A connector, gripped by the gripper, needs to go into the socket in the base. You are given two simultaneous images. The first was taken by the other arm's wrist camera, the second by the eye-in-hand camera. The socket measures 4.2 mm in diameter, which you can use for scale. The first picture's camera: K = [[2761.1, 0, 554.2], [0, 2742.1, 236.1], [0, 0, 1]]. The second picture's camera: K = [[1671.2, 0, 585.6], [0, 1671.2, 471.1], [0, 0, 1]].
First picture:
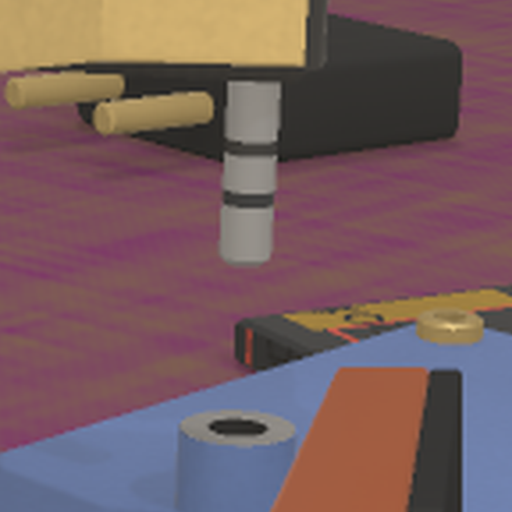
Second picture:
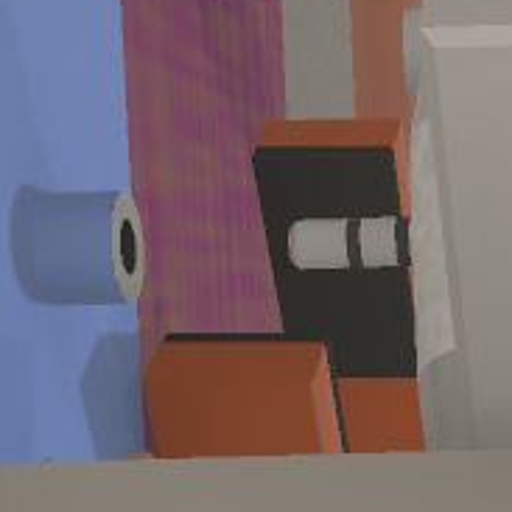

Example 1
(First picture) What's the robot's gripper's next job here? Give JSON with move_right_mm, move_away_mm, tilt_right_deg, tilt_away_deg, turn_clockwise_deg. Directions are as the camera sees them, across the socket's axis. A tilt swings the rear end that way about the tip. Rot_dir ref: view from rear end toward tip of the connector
{"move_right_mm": 0.1, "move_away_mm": 0.2, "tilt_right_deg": 0, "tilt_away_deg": 0, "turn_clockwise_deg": 0}
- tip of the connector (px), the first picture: (244, 262)
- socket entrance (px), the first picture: (237, 428)
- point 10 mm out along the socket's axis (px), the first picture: (244, 288)
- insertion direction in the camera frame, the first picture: [-0.07, 0.97, 0.23]
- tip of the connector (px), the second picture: (291, 245)
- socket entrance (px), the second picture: (127, 247)
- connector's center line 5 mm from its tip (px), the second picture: (360, 242)
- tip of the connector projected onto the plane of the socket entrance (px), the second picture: (128, 250)
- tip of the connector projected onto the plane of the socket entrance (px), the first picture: (236, 429)
